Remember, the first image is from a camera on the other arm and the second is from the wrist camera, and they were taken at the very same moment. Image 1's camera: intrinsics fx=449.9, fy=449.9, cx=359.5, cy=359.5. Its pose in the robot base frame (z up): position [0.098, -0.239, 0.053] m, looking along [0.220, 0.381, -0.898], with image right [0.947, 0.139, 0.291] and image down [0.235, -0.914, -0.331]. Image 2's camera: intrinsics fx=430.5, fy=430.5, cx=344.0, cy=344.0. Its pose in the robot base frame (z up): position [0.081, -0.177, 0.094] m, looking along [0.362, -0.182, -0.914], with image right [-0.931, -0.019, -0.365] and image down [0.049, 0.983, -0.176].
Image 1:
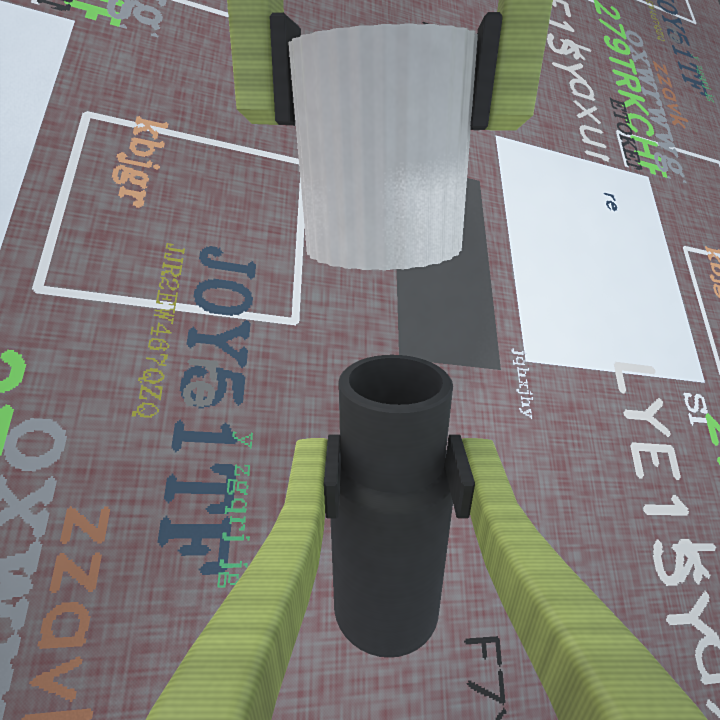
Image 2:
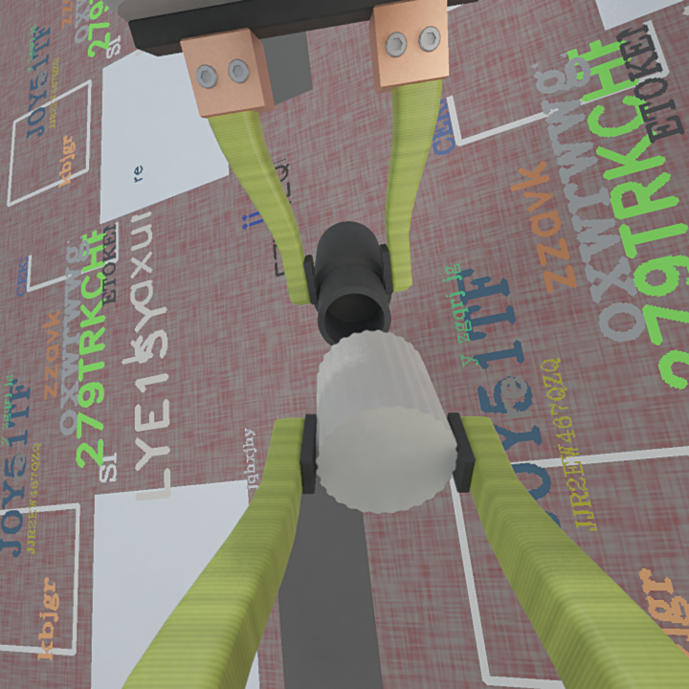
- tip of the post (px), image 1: (395, 379)
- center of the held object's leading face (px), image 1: (383, 247)
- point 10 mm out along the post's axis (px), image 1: (397, 332)
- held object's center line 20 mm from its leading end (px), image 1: (382, 123)
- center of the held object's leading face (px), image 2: (371, 378)
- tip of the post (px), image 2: (354, 321)
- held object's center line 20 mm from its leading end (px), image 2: (380, 428)
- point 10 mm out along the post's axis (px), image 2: (355, 337)
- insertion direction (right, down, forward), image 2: [-0.02, -0.49, 0.87]
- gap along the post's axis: 25 mm
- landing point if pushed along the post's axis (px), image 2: (365, 333)
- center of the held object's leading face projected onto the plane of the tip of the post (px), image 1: (380, 368)

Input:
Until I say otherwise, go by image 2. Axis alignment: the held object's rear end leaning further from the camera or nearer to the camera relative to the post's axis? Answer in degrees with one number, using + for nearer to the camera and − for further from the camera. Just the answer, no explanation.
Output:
1

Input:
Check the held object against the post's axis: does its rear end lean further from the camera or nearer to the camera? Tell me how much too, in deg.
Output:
1° nearer

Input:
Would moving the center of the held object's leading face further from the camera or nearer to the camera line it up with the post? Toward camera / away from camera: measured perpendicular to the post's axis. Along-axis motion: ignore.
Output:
nearer

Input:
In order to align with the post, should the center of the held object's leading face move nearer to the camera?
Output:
yes

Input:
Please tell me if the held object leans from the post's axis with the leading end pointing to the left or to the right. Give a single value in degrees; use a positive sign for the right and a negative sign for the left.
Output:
-2

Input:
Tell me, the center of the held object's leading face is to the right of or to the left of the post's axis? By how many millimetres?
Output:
3 mm right

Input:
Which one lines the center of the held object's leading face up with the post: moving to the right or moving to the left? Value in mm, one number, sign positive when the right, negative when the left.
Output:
-3

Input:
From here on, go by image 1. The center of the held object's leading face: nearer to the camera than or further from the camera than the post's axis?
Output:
further

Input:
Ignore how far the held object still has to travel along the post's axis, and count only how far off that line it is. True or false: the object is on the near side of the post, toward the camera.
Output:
False
